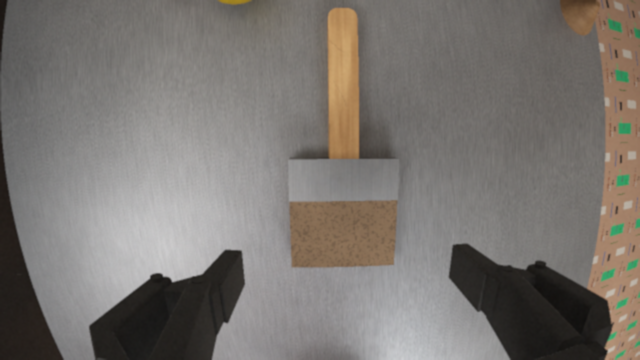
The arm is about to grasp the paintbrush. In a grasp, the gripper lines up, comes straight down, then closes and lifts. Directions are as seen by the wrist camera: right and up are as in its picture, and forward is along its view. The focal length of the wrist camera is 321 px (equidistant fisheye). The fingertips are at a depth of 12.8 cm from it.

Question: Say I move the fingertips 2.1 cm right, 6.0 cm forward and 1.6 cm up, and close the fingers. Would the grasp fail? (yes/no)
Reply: yes
